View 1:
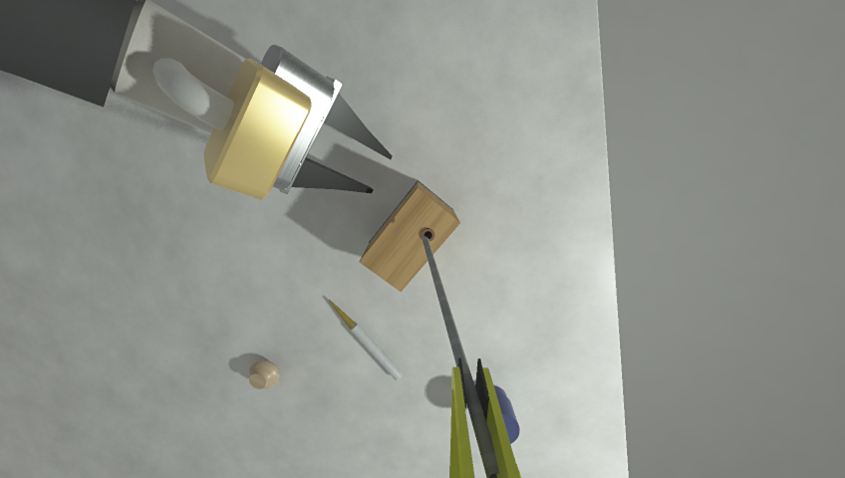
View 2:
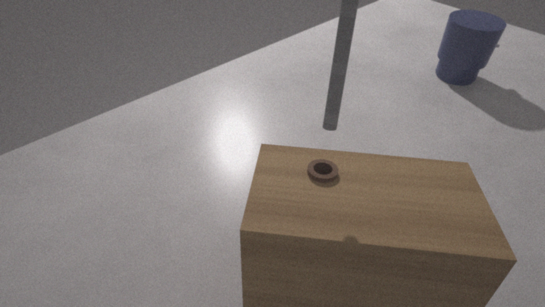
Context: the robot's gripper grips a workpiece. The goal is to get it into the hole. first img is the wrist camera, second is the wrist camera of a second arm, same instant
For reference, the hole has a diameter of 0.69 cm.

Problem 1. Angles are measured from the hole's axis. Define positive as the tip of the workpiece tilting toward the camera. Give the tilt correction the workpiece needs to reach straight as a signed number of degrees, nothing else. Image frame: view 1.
-7

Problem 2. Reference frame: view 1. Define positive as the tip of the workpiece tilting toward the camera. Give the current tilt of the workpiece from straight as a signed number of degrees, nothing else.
7

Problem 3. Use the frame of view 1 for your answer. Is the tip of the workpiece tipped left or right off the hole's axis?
Left

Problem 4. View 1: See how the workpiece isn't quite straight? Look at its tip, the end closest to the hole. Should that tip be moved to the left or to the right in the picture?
Right
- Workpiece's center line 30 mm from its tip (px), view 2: (345, 28)

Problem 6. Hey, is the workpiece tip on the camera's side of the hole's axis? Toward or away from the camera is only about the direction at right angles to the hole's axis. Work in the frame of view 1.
Yes

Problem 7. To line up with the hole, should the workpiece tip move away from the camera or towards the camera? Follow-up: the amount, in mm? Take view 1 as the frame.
Away, 3 mm
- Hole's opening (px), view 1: (428, 235)
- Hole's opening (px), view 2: (322, 168)
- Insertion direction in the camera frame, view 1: [-0.01, -0.28, 0.96]
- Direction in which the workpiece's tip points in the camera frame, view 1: [-0.11, -0.39, 0.92]
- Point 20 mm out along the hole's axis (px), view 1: (428, 242)
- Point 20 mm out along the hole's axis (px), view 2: (329, 120)
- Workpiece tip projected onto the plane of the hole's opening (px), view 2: (322, 175)
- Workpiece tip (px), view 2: (329, 127)
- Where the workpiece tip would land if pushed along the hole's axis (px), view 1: (424, 232)

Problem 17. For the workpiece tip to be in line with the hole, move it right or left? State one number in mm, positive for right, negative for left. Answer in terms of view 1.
3

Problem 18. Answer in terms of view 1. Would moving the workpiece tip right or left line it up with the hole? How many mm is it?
Right, 3 mm
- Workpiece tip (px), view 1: (425, 239)

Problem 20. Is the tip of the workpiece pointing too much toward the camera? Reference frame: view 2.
Yes

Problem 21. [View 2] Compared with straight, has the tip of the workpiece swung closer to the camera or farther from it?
closer
